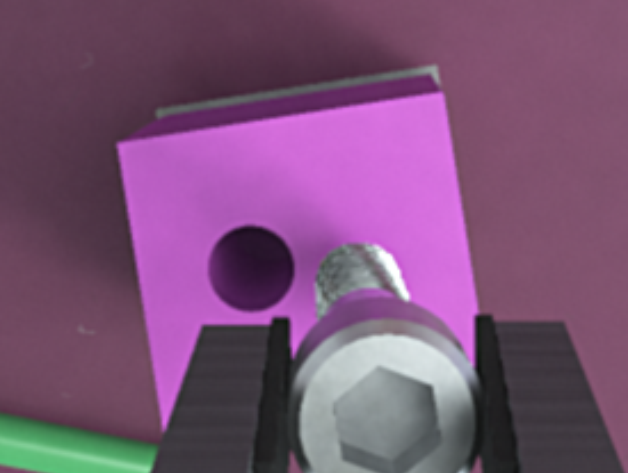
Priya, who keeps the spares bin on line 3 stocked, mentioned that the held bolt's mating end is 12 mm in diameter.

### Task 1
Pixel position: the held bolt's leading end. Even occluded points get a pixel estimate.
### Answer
[357, 283]
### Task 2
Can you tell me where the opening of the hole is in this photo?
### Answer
[251, 268]
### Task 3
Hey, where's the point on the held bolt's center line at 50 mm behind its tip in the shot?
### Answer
[379, 385]
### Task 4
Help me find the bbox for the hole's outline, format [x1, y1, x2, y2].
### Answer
[207, 225, 294, 312]
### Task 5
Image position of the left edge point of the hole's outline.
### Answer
[207, 268]
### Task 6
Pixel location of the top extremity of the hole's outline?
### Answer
[251, 225]
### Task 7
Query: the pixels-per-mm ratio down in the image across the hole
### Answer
7.0
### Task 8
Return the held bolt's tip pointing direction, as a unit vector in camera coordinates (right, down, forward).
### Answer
[-0.02, 0.00, 1.00]
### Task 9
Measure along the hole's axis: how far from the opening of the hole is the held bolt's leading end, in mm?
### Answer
Can't tell exactly when looking along the axis: roughly 0 to 10 mm. A side view would help.
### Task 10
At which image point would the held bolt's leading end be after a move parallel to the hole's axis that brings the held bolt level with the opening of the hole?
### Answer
[357, 275]
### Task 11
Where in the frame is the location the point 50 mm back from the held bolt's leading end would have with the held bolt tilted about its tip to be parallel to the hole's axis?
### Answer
[350, 392]
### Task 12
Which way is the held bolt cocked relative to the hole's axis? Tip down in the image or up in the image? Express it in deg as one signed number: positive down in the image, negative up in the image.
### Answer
1
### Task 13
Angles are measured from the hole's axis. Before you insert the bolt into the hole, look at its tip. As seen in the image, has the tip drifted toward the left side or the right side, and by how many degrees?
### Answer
The left side, 3 degrees
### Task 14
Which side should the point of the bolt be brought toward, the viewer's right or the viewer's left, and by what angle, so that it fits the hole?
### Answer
The viewer's right, 3°
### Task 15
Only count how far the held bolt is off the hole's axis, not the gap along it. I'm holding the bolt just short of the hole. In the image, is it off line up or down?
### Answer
down
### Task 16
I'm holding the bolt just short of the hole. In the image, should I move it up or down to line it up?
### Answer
up
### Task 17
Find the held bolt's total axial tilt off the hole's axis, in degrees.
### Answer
3°
